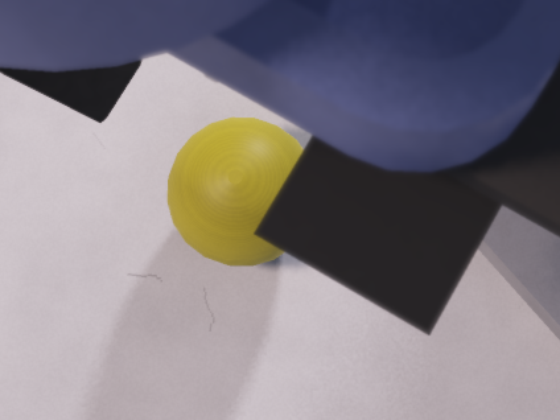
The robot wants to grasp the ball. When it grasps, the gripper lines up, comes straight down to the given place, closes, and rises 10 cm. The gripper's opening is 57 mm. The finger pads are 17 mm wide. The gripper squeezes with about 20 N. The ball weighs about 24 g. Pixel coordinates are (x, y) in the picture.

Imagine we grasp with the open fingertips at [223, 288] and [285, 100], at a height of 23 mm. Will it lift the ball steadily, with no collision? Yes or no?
Yes
